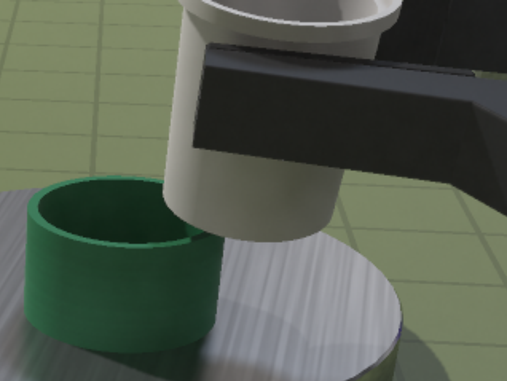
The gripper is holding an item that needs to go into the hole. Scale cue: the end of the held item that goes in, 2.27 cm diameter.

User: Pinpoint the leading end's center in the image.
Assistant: (247, 200)
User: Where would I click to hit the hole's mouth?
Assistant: (126, 209)
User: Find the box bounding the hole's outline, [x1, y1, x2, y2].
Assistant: [38, 179, 216, 243]
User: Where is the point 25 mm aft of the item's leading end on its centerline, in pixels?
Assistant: (281, 17)
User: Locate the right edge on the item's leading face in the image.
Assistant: (332, 210)
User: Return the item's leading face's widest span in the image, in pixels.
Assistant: 171 px
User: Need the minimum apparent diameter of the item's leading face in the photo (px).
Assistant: 78 px
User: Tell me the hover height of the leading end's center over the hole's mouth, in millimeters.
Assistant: 4.6 mm
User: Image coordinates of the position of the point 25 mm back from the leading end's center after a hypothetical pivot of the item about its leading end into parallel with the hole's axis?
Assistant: (270, 9)
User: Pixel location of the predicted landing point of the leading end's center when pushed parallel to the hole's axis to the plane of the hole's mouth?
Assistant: (243, 232)
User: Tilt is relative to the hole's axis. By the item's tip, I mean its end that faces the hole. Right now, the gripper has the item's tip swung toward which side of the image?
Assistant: Left
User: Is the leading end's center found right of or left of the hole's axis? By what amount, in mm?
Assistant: right, 16.2 mm
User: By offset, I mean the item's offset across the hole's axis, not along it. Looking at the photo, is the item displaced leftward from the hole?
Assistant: No
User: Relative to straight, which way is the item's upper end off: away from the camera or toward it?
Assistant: Its upper end is off toward the camera.
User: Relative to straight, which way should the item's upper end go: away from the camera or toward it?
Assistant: Its upper end should go away from the camera.
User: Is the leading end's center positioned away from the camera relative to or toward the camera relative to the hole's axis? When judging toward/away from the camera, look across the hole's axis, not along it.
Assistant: toward
